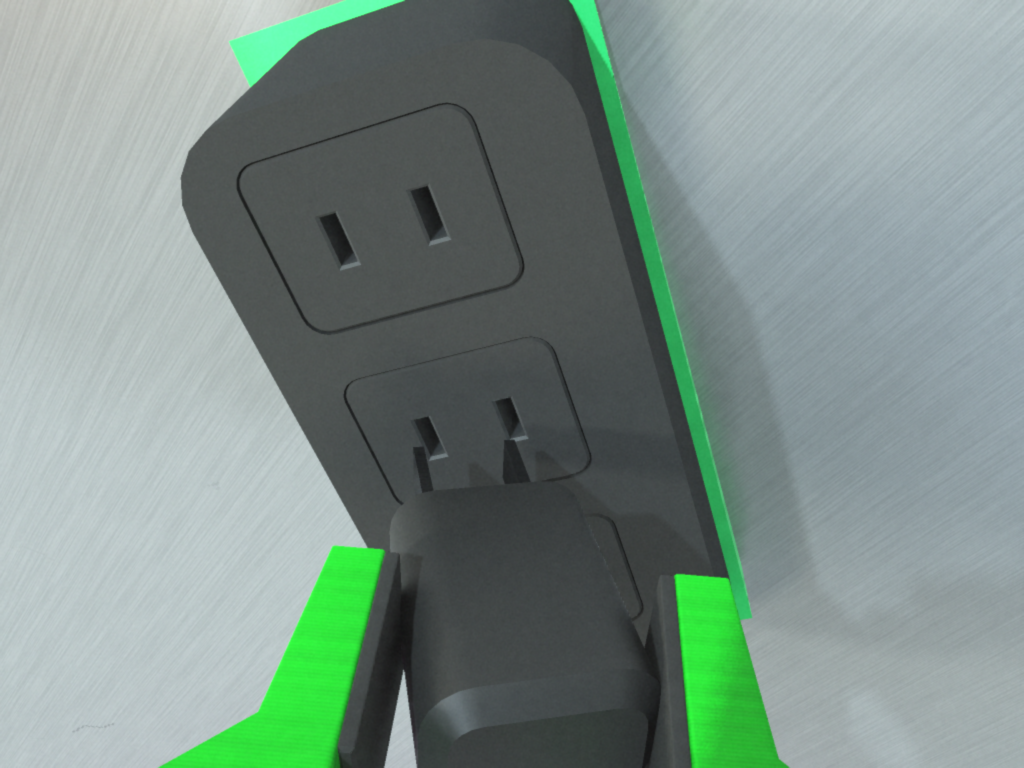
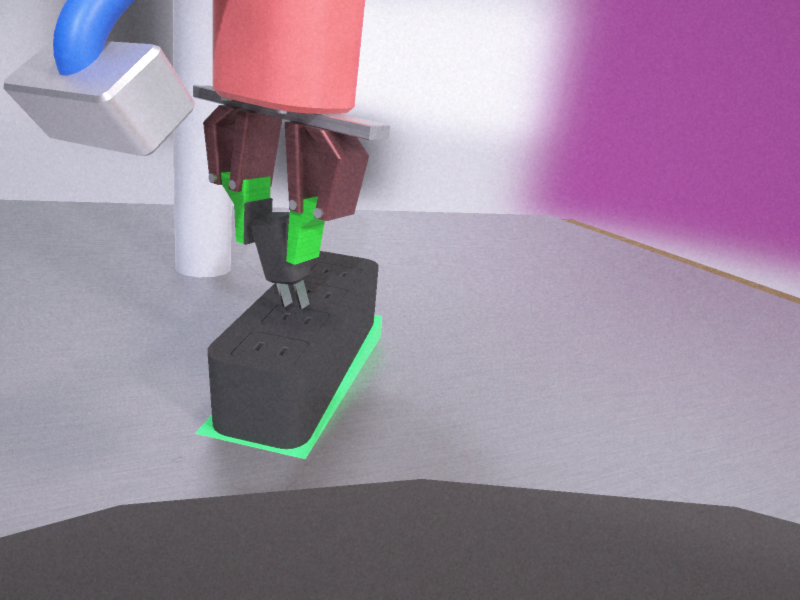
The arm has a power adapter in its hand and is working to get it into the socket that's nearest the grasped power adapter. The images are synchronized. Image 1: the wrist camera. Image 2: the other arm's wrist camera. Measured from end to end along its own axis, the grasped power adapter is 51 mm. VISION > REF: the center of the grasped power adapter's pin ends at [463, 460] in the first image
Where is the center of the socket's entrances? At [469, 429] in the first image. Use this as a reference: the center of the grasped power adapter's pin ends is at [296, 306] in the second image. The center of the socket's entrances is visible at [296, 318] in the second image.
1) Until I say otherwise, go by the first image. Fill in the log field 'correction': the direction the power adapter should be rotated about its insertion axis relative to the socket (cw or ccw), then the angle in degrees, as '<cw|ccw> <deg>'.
ccw 21

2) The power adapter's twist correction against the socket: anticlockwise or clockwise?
The twist correction is anticlockwise.

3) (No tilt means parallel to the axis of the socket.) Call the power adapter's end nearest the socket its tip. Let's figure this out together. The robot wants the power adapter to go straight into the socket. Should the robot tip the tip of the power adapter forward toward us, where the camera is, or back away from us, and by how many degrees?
Forward toward us, 7 degrees.

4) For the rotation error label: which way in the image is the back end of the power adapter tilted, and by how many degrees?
Right, 14°

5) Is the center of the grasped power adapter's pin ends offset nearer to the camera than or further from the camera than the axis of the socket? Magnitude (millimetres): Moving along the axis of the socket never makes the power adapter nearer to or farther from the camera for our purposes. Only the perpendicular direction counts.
0.2 mm nearer

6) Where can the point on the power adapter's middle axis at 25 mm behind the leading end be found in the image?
[496, 578]

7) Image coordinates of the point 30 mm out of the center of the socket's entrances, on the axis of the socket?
[445, 579]

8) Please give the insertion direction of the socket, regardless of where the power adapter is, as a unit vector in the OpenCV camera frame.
[0.06, -0.56, 0.83]

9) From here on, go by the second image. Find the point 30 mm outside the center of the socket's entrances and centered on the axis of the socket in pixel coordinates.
[297, 268]

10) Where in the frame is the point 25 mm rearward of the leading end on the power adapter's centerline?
[284, 263]

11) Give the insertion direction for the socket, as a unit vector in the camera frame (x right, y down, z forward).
[-0.10, 0.89, 0.44]

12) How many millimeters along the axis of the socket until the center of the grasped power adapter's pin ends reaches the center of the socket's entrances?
7.7 mm

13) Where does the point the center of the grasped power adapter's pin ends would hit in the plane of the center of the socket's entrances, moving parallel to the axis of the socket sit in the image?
[296, 318]

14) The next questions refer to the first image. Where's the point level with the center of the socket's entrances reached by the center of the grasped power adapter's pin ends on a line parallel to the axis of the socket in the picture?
[469, 428]

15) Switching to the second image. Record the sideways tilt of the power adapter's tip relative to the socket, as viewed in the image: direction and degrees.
Right, 15°

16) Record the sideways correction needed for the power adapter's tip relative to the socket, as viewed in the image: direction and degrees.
Left, 15°
